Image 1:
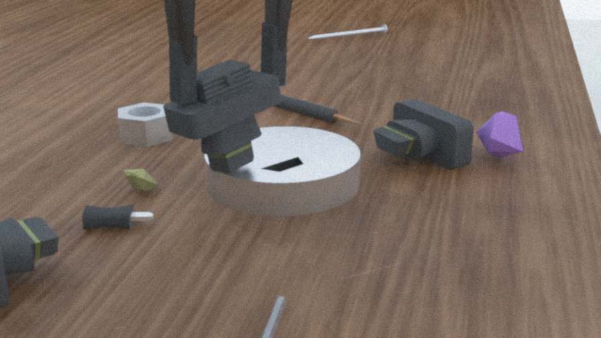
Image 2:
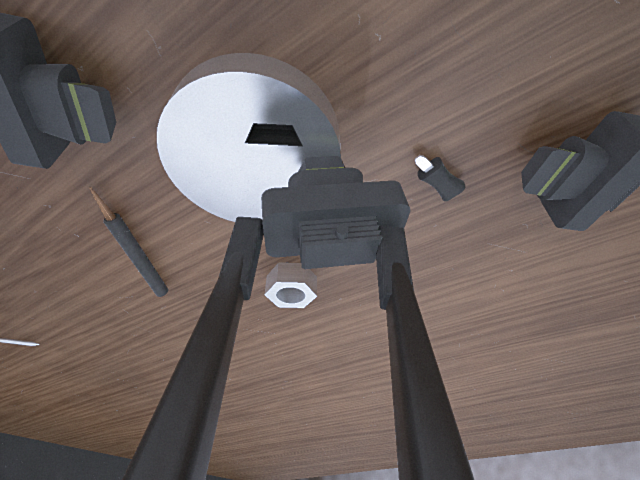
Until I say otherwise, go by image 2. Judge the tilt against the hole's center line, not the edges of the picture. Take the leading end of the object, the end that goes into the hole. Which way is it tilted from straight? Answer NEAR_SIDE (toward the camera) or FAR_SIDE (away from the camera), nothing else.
NEAR_SIDE
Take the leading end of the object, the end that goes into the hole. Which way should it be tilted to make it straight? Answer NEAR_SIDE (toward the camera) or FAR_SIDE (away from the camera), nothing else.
FAR_SIDE
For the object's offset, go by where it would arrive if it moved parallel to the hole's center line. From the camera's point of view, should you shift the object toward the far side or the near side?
The near side
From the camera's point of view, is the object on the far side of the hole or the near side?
The far side
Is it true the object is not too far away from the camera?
No
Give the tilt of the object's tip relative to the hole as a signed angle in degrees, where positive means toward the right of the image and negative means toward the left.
-9°
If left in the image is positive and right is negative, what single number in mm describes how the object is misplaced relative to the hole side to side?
-22.4 mm
